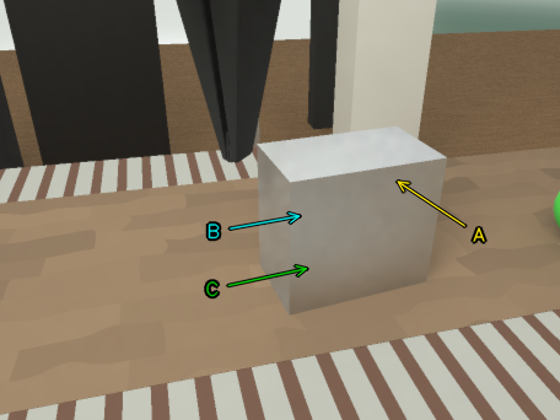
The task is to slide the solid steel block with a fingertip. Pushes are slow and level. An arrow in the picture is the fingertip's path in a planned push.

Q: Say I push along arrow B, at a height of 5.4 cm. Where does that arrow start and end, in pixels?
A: From (230, 228) to (299, 216)

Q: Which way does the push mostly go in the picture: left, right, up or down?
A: right

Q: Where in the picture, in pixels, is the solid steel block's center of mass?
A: (345, 215)

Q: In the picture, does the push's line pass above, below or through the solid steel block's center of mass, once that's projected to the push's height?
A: Through it

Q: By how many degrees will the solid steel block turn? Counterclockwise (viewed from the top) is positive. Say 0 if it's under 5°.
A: 0
